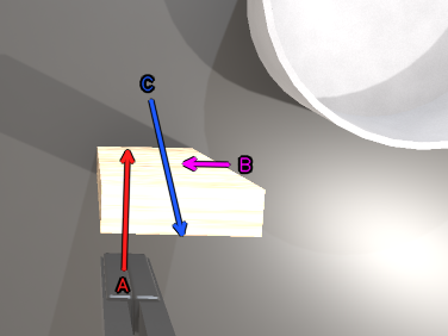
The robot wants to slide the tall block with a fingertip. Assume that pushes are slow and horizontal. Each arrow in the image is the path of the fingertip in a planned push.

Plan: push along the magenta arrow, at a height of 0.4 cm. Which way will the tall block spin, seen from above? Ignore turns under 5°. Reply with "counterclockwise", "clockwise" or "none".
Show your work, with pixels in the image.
The push goes from (227, 164) to (184, 163).
In the image, it goes mostly left.
The center of mass is at (157, 179). Projected to the push's height, it's at (145, 162).
The push's line passes through the center of mass.
Pushing left, through the center of mass, slides it with almost no turn.
Answer: none
